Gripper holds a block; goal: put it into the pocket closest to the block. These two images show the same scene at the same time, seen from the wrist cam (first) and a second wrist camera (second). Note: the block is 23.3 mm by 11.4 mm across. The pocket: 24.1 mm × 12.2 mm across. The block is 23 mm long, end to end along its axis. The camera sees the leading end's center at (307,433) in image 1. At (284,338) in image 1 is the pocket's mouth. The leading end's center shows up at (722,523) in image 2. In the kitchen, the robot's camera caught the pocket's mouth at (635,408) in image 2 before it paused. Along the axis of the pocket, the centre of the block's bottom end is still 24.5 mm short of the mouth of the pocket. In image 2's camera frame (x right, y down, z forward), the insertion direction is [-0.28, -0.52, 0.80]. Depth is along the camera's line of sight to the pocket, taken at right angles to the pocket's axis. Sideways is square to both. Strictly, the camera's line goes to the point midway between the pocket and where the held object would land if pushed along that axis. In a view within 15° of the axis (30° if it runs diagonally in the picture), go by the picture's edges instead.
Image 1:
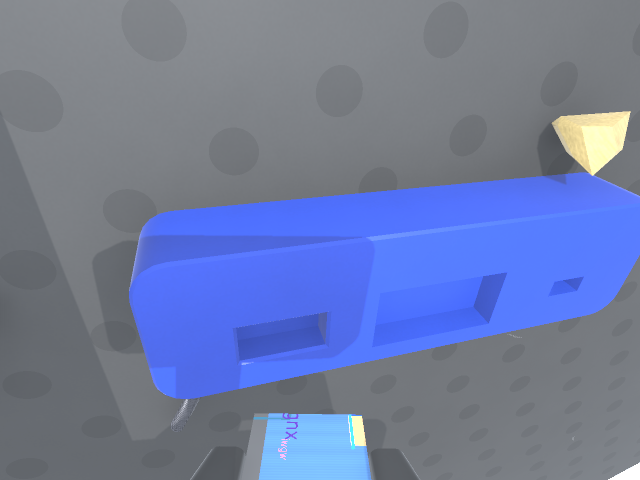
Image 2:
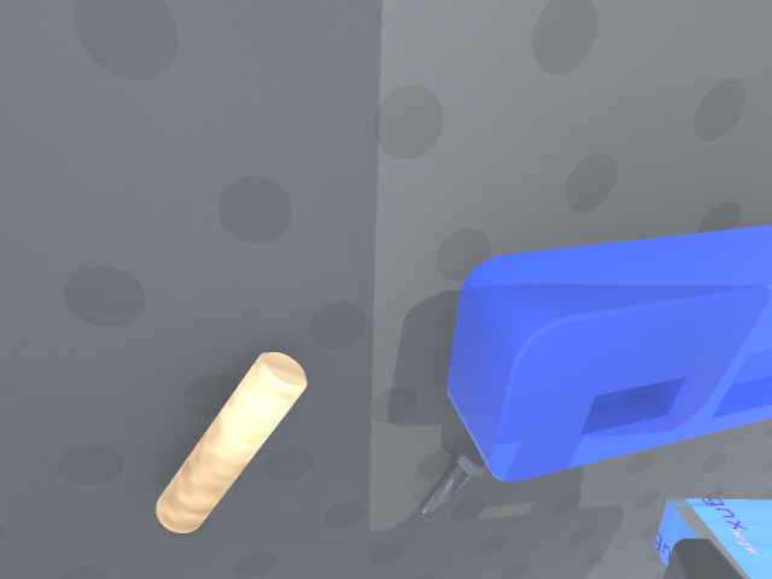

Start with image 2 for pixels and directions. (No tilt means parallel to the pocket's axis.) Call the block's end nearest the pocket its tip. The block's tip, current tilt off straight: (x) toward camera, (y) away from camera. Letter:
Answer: y
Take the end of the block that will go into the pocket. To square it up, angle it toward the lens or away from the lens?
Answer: Toward the lens
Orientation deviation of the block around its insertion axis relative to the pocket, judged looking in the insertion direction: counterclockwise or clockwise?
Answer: clockwise
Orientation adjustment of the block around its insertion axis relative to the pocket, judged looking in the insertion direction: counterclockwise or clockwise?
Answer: counterclockwise
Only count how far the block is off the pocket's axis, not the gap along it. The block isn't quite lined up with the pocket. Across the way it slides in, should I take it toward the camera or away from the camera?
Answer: toward
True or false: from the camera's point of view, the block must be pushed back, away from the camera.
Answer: False
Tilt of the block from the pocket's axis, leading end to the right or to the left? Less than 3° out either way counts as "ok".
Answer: ok
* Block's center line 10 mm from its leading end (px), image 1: (306,473)
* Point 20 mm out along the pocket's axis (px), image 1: (302,402)
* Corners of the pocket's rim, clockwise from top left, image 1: (236,330), (328,314), (326,346), (240,363)
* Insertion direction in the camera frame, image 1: [-0.28, -0.52, 0.80]
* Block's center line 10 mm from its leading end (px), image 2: (764,571)
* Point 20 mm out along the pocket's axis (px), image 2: (711,485)
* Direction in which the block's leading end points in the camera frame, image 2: [-0.01, -0.33, 0.94]
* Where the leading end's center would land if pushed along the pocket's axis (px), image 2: (629,423)
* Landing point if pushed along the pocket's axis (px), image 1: (285,351)
